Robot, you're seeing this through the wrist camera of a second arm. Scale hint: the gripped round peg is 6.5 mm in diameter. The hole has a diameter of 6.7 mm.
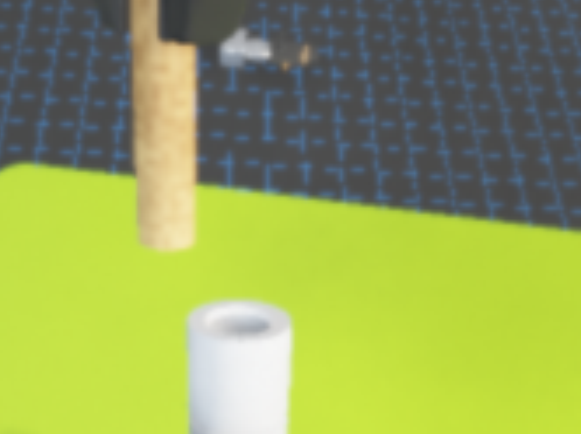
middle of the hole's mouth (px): (239, 320)
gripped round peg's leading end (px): (166, 240)
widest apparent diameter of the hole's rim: 60 px
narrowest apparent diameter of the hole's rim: 24 px
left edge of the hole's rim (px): (209, 320)
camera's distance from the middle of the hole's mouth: 10.6 cm
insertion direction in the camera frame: [-0.05, 0.89, 0.45]
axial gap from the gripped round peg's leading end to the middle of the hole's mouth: 6.2 mm
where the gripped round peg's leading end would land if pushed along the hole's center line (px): (167, 290)
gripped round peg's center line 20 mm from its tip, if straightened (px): (163, 60)
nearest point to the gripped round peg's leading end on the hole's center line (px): (240, 267)
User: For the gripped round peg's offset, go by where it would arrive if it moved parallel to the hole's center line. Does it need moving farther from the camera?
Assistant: No.
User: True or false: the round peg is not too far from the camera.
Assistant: False
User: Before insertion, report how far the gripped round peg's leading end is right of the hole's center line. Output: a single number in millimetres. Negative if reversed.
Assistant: -8.3
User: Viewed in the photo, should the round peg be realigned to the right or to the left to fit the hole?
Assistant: Right
